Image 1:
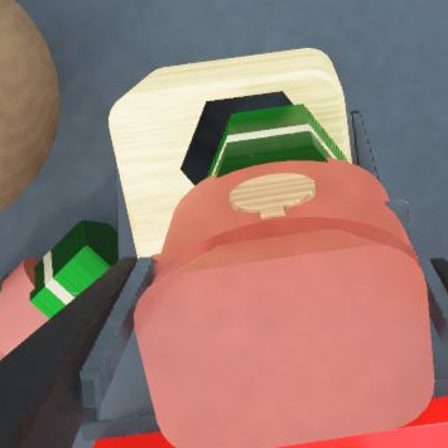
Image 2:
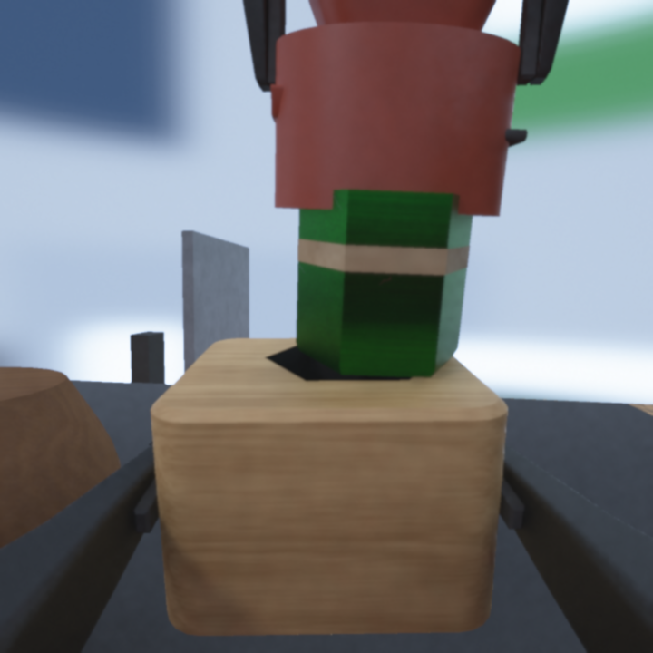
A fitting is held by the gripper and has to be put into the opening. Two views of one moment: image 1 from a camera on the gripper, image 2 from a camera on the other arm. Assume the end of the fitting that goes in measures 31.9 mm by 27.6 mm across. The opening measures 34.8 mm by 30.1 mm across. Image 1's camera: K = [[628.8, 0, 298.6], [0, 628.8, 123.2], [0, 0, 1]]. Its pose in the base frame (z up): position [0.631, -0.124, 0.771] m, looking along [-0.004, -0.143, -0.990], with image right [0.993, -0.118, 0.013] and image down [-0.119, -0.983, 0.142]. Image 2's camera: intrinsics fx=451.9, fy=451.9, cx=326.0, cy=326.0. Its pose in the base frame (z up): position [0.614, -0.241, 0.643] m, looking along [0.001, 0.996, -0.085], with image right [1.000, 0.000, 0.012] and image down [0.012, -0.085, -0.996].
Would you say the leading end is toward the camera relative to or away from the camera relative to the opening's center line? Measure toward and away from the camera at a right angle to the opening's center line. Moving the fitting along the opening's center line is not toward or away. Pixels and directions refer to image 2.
toward

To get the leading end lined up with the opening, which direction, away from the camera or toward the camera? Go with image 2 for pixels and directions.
away
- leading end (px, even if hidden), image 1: (276, 164)
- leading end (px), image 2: (376, 353)
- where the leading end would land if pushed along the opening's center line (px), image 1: (276, 162)

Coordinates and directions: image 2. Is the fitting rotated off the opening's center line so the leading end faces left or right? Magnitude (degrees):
left, 2 degrees

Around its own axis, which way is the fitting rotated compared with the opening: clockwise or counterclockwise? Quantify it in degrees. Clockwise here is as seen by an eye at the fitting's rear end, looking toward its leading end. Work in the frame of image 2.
0 degrees
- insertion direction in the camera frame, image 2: [0.00, 0.98, 0.20]

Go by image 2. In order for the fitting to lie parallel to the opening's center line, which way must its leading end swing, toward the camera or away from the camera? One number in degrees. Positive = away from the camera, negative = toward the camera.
-2

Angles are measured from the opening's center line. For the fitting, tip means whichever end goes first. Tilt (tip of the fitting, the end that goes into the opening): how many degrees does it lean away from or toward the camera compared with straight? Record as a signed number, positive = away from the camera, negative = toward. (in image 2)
2°
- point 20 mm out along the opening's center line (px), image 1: (248, 190)
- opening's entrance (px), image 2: (351, 357)
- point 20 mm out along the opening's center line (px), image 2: (352, 256)
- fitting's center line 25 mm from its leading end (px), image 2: (385, 223)

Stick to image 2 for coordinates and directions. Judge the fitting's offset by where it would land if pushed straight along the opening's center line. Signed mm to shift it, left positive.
5.0 mm
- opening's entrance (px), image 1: (254, 159)
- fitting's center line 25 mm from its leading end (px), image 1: (279, 210)
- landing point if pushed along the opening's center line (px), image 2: (376, 359)
